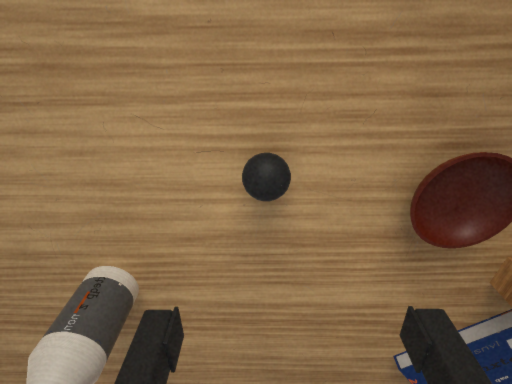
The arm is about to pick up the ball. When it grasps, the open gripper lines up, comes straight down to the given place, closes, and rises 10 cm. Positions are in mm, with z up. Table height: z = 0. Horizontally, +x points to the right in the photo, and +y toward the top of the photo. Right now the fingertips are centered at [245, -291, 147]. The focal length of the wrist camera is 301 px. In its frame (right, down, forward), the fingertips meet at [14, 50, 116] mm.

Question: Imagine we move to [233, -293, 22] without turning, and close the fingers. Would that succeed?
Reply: Yes

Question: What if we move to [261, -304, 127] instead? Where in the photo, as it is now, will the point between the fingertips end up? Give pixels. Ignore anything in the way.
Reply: [320, 304]

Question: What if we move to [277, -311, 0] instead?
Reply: [313, 189]

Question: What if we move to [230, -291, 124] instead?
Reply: [255, 278]

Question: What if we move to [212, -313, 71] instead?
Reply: [228, 242]

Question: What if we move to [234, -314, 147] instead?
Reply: [263, 357]

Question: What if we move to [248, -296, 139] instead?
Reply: [296, 313]
